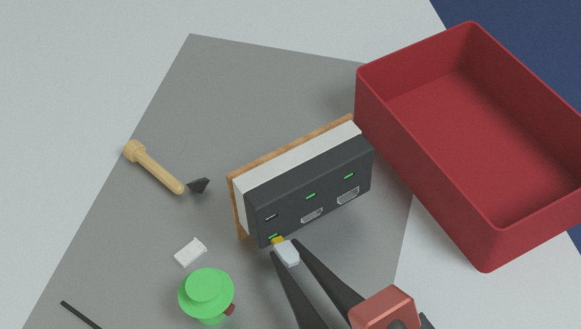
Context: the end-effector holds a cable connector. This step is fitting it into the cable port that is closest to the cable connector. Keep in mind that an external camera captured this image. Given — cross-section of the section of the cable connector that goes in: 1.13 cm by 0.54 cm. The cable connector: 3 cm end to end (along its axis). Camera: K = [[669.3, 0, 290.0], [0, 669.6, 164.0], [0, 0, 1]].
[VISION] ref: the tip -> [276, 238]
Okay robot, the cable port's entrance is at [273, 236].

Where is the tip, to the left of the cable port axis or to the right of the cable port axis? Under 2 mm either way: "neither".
neither
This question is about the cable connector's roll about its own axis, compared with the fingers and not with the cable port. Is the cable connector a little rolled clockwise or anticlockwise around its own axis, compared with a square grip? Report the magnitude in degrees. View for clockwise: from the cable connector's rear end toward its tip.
Unclear from this view: probably between 36 degrees clockwise and 0 degrees. A closer look or another angle would help.
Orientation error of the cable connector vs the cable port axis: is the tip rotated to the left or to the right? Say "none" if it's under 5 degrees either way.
none
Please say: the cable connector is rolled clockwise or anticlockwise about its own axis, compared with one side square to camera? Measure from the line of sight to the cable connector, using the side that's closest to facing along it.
clockwise
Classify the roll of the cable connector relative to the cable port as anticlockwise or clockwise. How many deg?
Can't tell exactly from this view: somewhere between 43 degrees clockwise and 6 degrees clockwise. A closer look or another angle would help.
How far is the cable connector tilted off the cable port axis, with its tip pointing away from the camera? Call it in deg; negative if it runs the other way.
0
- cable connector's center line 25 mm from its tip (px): [291, 259]
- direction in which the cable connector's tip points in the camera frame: [-0.52, -0.66, 0.54]
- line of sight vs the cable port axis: 61 degrees
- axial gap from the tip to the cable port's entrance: 2 mm
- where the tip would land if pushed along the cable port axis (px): [274, 237]
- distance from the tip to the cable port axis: 2 mm
